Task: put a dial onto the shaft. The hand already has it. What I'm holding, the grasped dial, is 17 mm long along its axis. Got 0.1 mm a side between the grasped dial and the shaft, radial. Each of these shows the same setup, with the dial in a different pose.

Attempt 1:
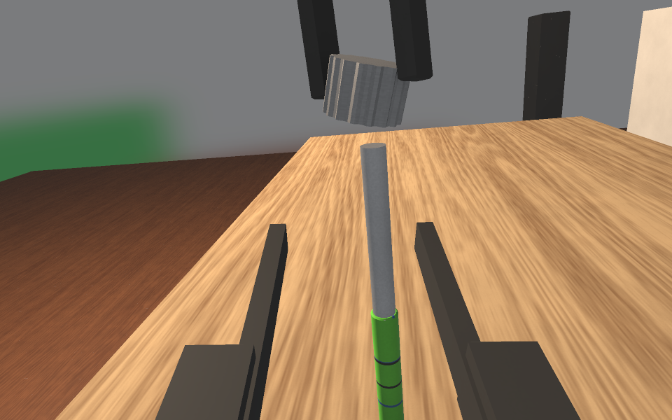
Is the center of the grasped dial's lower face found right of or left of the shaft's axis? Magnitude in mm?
left, 2.9 mm
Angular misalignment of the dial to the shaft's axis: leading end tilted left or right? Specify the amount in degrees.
left, 14°
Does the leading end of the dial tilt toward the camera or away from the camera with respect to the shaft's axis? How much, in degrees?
away, 4°
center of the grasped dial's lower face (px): [361, 116]
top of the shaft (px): [372, 145]
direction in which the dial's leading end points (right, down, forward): [-0.14, 0.90, 0.42]

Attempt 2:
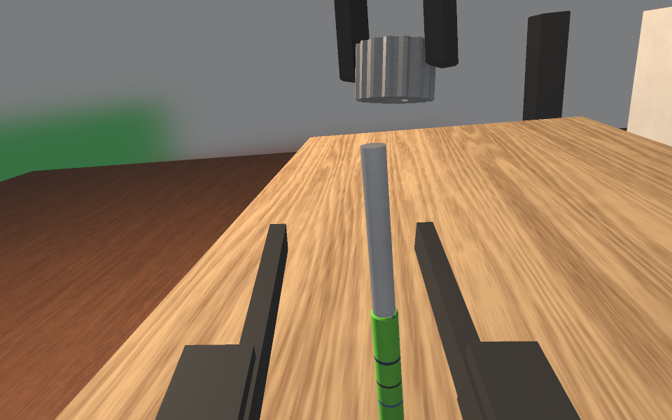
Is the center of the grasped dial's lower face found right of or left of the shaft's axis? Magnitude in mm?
right, 7.8 mm
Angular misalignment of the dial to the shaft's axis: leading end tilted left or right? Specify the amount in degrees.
left, 5°
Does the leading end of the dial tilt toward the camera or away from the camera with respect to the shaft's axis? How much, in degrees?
toward, 11°
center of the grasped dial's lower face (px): [393, 100]
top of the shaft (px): [372, 145]
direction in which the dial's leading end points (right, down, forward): [-0.01, 0.99, 0.16]

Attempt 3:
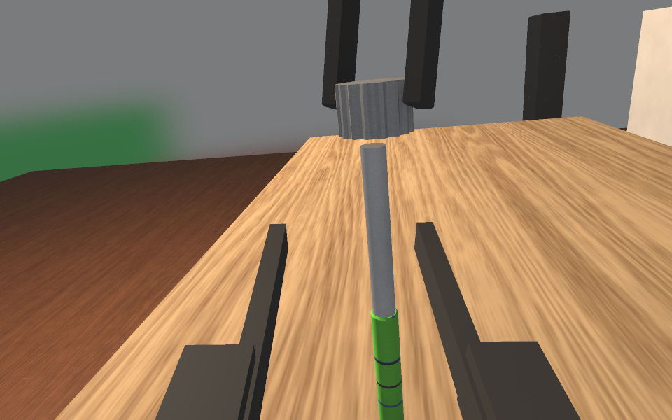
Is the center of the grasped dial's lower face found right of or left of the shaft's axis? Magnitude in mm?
right, 1.4 mm
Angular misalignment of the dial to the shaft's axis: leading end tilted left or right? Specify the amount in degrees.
0°
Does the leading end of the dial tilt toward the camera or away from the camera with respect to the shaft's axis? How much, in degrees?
toward, 1°
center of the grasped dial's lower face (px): [376, 132]
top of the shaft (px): [372, 145]
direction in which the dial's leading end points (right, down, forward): [0.09, 0.94, 0.33]

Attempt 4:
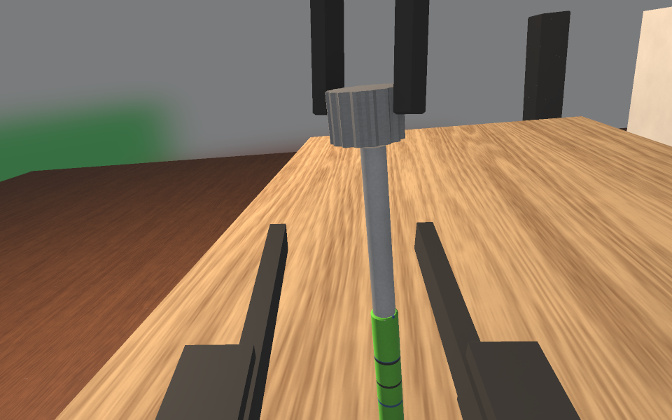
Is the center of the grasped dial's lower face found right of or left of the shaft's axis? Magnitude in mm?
left, 1.7 mm
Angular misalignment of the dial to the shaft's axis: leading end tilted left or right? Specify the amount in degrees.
0°
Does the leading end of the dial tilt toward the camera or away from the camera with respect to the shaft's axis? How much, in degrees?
0°
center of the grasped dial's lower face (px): [367, 139]
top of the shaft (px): [372, 145]
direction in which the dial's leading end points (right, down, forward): [0.10, 0.93, 0.34]

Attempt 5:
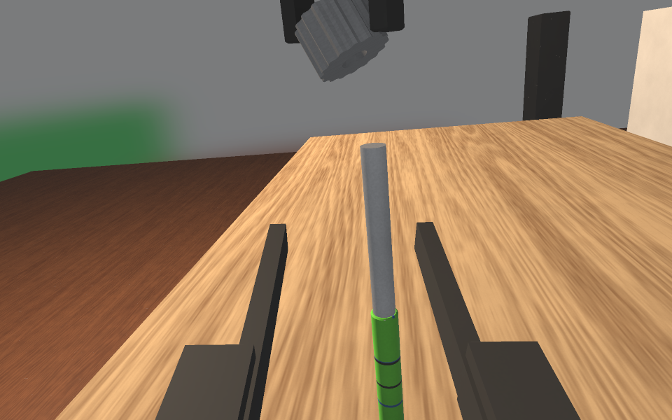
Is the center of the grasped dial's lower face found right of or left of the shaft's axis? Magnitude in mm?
left, 4.0 mm
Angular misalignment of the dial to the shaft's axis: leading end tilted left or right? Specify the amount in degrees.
right, 25°
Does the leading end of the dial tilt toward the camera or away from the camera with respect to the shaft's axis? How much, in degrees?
toward, 19°
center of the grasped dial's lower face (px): [354, 59]
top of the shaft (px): [372, 145]
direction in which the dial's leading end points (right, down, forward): [0.49, 0.87, -0.01]

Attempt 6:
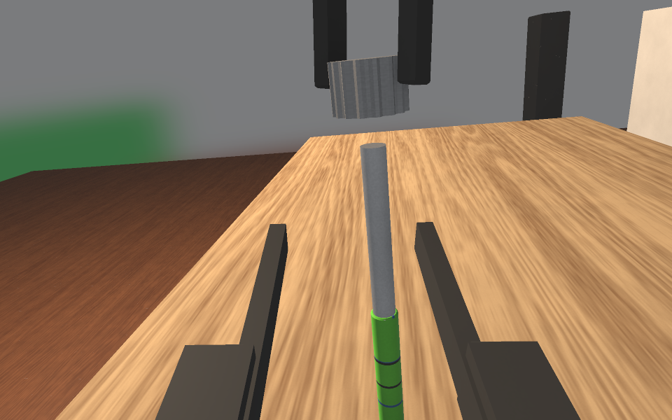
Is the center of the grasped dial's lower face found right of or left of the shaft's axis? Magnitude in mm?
0.0 mm
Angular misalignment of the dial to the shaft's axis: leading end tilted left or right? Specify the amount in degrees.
0°
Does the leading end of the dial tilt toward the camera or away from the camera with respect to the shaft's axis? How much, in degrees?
0°
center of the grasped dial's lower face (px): [370, 112]
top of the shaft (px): [372, 145]
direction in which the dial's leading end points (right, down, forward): [0.10, 0.93, 0.34]

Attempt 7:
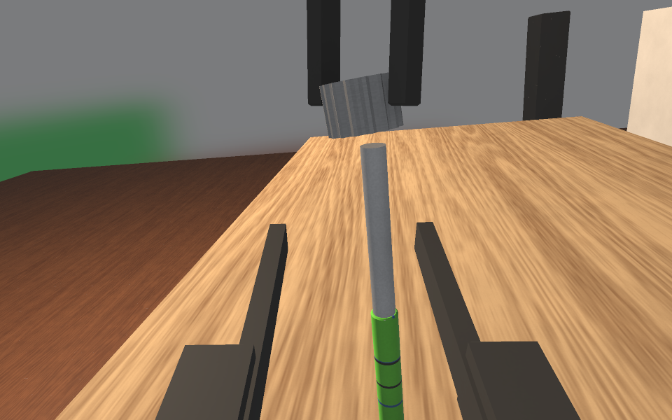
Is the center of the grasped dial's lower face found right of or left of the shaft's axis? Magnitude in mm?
left, 2.0 mm
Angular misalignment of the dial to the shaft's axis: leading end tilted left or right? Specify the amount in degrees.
right, 5°
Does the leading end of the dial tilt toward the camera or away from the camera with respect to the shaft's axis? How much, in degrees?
toward, 5°
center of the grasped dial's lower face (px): [365, 131]
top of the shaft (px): [372, 145]
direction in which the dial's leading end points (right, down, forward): [0.18, 0.95, 0.25]

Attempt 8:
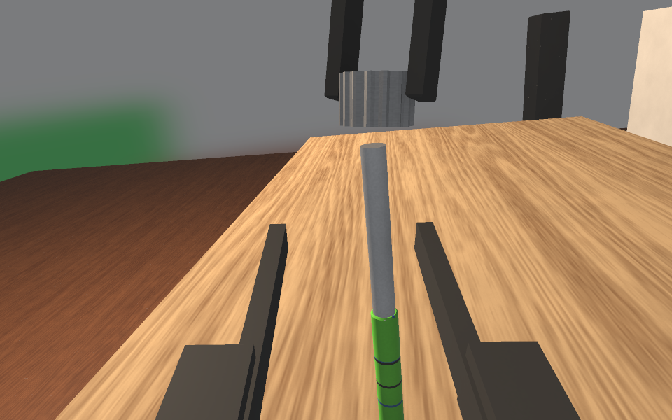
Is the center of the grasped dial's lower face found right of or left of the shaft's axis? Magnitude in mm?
right, 1.6 mm
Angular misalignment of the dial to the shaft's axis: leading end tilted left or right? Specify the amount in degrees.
left, 5°
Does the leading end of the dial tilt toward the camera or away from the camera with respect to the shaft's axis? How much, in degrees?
toward, 6°
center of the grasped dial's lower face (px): [376, 125]
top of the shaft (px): [372, 145]
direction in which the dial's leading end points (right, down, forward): [0.00, 0.97, 0.25]
